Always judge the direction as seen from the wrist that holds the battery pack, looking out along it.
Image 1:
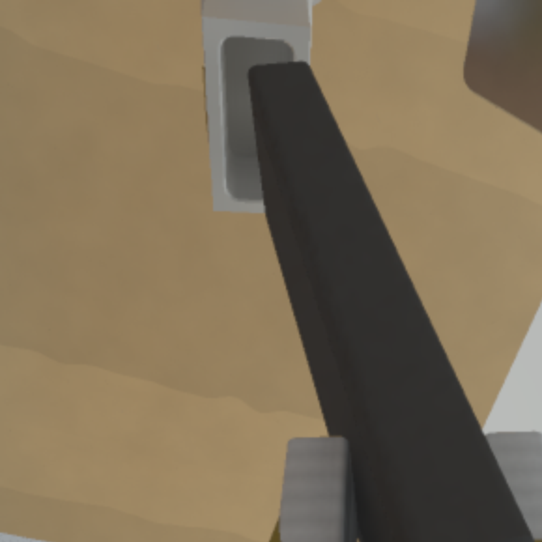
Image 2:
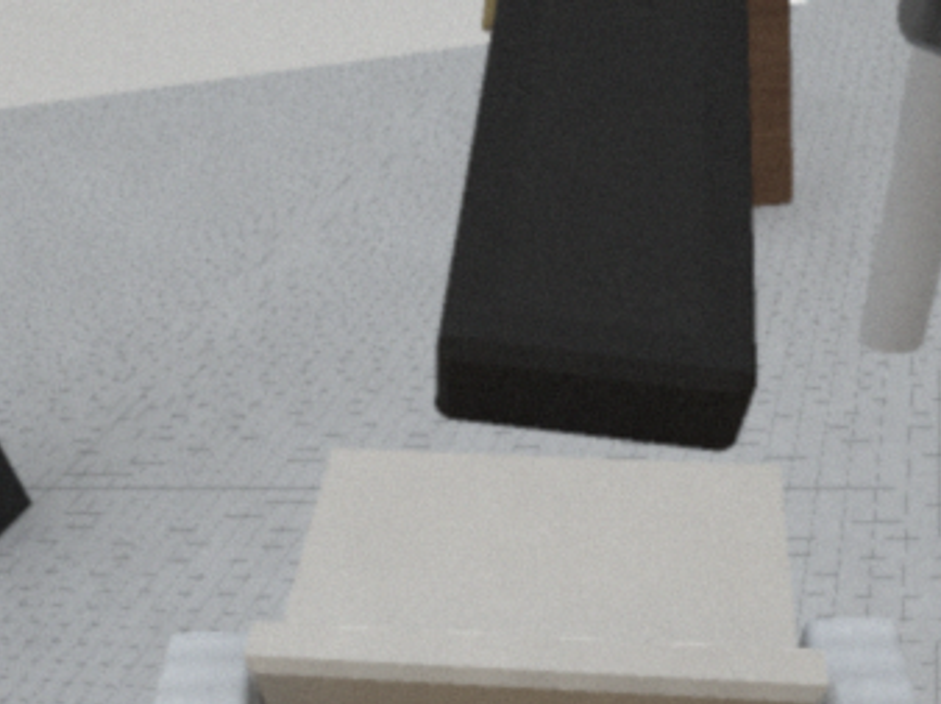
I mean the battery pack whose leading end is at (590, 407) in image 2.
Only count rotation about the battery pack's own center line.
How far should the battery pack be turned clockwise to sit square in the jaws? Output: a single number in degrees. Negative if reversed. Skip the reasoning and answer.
-3
